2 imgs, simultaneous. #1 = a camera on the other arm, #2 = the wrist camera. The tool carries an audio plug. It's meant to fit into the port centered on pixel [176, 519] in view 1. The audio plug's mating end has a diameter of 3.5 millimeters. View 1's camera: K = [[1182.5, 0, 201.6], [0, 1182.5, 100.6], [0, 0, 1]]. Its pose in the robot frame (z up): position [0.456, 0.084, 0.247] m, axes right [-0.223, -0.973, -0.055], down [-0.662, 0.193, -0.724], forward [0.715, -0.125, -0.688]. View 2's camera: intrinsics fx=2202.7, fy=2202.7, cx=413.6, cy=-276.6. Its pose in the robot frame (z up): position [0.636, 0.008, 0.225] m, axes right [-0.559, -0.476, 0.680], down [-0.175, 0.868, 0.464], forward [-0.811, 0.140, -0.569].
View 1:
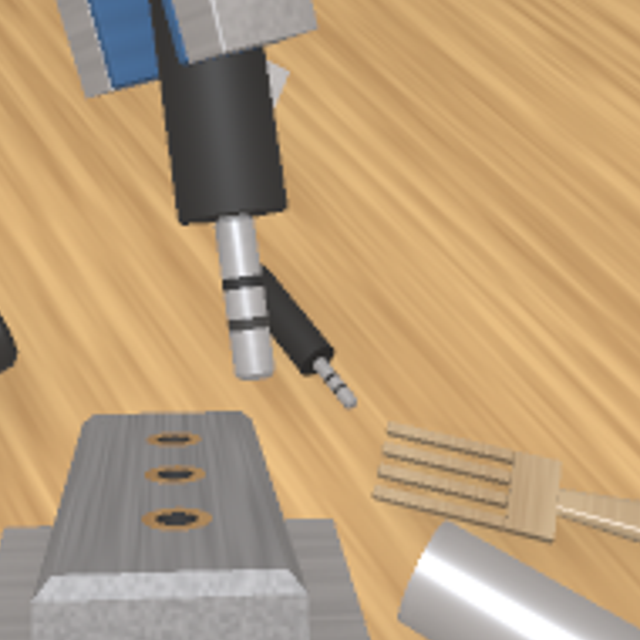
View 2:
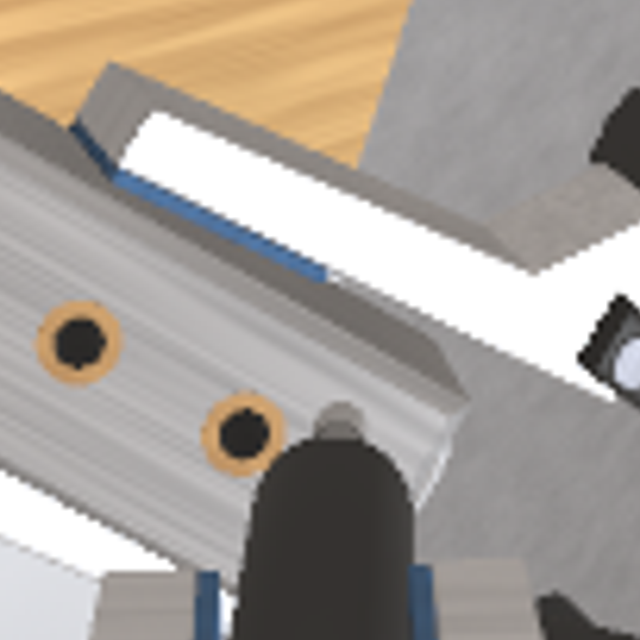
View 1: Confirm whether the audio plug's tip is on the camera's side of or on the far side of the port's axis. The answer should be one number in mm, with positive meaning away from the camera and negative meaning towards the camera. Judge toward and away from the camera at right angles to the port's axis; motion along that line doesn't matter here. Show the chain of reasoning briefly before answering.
View 1: tip at (256,379), port at (176,519)
View 2: tip at (341,424), port at (243,434)
Let g be the gap along the axis, d the offset away from view 1's camera, and s the offset to the right in view 1
s ≈ 7.0 mm
In view 1 it looks 11.1 mm out along the axis: 0.95 g + 0.3 d - 0.01 s = 11.1
In view 2 it looks 1.3 mm out along the axis: 0.36 g - 0.7 d - 0.61 s = 1.3
Solving: g = 12.3 mm, d = -1.6 mm
Final answer: -1.6
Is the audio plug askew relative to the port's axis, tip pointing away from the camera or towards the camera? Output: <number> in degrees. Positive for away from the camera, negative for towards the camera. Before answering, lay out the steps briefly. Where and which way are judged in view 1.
If it were straight, the audio plug would be seen about 79° from end-on
It's seen about 86° from end-on
Its rear end leans 86 - 79 = 7° away from the camera, so its tip points towards the camera
Final answer: -7
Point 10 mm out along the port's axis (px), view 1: (174,402)
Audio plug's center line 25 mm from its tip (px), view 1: (216,93)
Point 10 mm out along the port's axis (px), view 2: (258,488)
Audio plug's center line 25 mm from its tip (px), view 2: (324,598)
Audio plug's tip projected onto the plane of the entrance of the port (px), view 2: (317,363)
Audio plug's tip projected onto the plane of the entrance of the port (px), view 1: (258,523)
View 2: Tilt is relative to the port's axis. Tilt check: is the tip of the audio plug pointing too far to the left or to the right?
right
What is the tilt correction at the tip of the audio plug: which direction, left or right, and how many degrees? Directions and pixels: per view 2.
Left, 10°
